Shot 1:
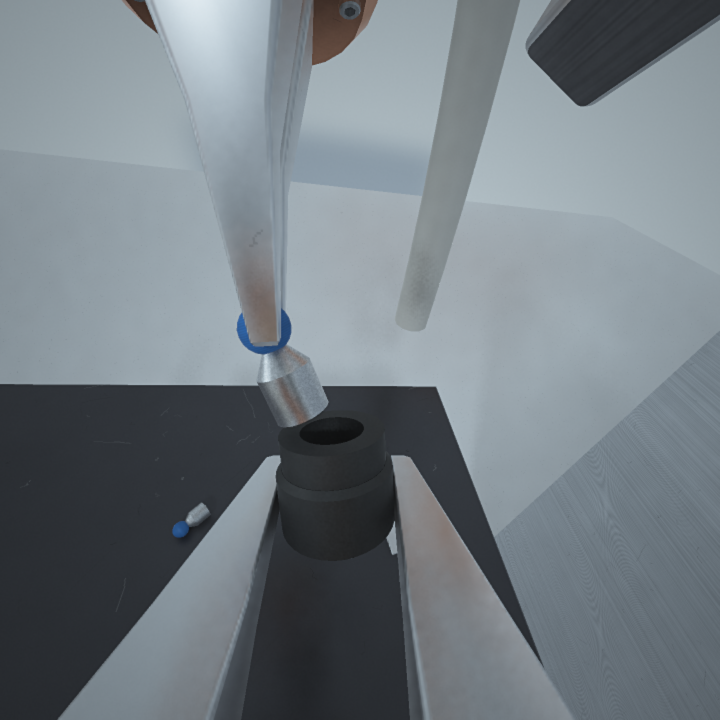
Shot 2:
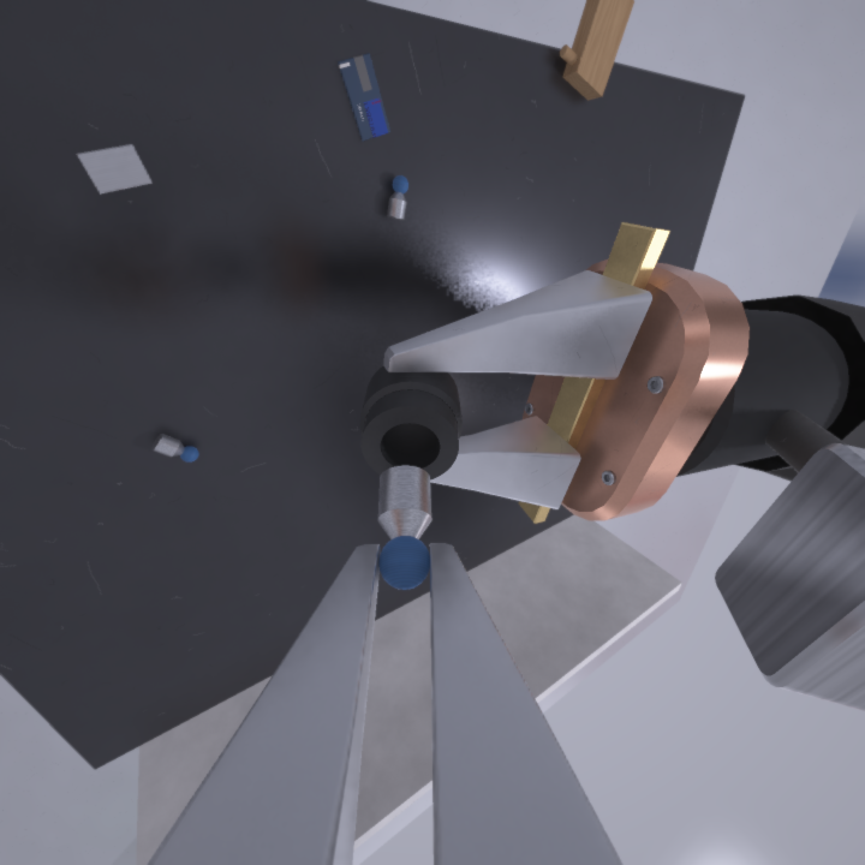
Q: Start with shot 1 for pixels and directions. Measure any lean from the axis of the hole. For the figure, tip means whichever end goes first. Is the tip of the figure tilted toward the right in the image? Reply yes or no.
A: yes
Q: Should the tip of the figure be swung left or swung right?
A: It should be swung left.
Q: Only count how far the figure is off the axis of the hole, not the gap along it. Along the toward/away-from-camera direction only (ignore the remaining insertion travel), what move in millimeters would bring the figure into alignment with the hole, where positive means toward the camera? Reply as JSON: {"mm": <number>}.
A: {"mm": 1}
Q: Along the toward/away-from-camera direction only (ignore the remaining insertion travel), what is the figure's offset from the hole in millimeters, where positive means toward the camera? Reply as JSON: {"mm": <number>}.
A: {"mm": -1}
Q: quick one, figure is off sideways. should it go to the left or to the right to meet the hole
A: to the right
